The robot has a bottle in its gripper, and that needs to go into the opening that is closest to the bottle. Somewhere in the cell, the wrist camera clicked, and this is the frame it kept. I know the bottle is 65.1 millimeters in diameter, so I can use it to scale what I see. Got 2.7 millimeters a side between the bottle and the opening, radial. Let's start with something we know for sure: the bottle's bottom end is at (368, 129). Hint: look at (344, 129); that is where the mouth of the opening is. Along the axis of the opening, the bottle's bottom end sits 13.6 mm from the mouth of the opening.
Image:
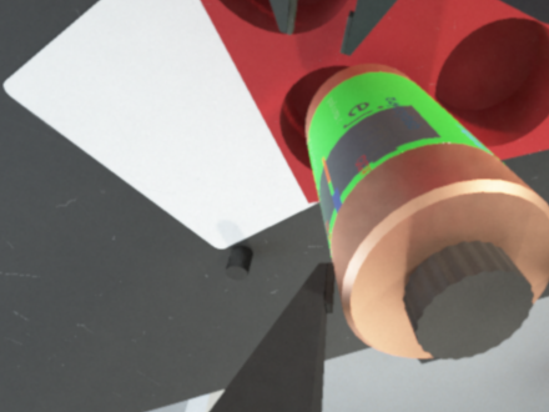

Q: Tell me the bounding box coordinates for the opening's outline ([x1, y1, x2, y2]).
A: [279, 66, 406, 179]
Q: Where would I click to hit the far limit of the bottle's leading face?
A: (368, 180)
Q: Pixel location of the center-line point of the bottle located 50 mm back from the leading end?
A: (392, 171)
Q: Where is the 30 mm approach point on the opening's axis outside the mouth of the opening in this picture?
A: (342, 159)
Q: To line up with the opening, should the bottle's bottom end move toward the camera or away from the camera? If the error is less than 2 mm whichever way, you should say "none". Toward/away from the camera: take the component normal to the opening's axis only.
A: away
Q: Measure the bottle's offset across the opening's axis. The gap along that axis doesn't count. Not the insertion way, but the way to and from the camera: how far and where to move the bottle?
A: 8.5 mm farther from the camera
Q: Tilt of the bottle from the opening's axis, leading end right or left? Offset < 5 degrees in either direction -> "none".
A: left
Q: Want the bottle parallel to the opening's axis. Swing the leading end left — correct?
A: no
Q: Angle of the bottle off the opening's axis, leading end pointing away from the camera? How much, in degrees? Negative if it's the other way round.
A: 9.8
